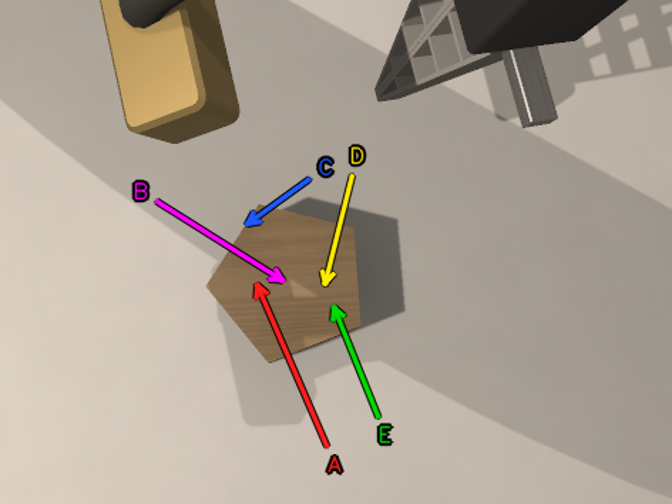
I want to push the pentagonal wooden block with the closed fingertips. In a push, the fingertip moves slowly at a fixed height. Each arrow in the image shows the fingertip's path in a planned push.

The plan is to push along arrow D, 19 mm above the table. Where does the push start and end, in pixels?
From [352, 175] to [325, 283]

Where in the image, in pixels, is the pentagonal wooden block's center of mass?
[290, 284]

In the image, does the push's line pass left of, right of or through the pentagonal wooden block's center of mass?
Right of it

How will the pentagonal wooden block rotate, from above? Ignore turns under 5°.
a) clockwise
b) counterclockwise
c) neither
a
